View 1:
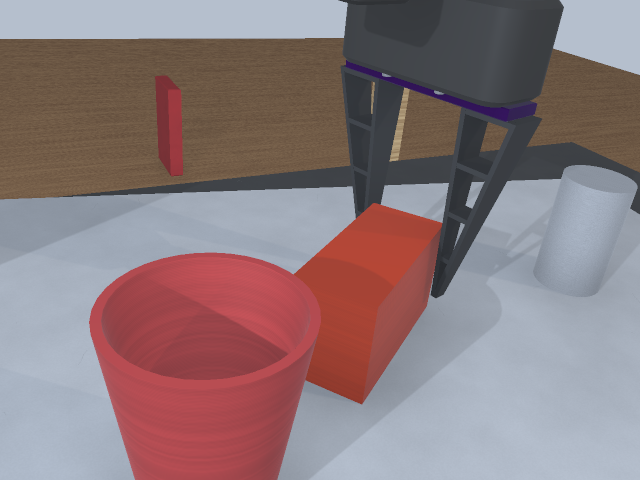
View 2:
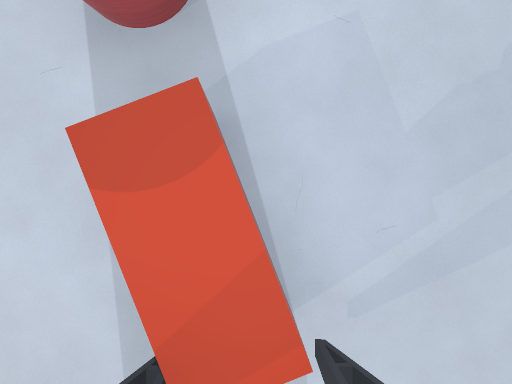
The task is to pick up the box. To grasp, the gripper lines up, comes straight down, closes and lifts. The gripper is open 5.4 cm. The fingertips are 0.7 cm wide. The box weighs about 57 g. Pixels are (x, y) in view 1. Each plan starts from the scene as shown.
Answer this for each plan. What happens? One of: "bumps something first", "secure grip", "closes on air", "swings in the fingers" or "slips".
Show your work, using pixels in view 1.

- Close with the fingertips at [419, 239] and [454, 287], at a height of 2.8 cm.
Way in: clear.
The fingers overlap it by 2.8 cm from their tips.
They meet a corner or a slope.
That's too steep for friction to hold.
Answer: slips

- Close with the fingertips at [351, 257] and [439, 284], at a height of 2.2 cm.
Way in: clear.
The fingers overlap it by 3.4 cm from their tips.
Width at the pads: 4.2 cm
Once gripped, the pads press on it head-on.
Weight: about 57 g
Center of mass: [368, 293], 3.9 cm horizontally from the middle of where it's gripped
The pads can hold that.
Answer: secure grip

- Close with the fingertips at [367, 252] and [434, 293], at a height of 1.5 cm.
Way in: clear.
The fingers overlap it by 4.1 cm from their tips.
They meet a corner or a slope.
That's too steep for friction to hold.
Answer: slips

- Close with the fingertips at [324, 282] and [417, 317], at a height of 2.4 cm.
Way in: clear.
The fingers overlap it by 3.2 cm from their tips.
Width at the pads: 4.2 cm
Once gripped, the pads press on it head-on.
Weight: about 57 g
Center of mass: [368, 293], 0.2 cm horizontally from the middle of where it's gripped
The pads can hold that.
Answer: secure grip

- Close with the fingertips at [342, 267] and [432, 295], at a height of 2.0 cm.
Way in: clear.
The fingers overlap it by 3.6 cm from their tips.
Width at the pads: 4.2 cm
Once gripped, the pads press on it head-on.
Weight: about 57 g
Center of mass: [368, 293], 2.9 cm horizontally from the middle of where it's gripped
The pads can hold that.
Answer: secure grip

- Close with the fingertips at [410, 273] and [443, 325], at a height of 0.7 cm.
Way in: clear.
The fingers overlap it by 4.9 cm from their tips.
They meet a corner or a slope.
That's too steep for friction to hold.
Answer: slips

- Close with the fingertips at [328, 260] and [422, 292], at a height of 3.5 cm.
Way in: clear.
The fingers overlap it by 2.1 cm from their tips.
Width at the pads: 4.2 cm
Once gripped, the pads press on it head-on.
Weight: about 57 g
Center of mass: [368, 293], 0.7 cm horizontally from the middle of where it's gripped
The pads can hold that.
Answer: secure grip

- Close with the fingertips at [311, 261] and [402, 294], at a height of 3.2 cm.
Way in: a finger hits the box at [419, 254].
Answer: bumps something first
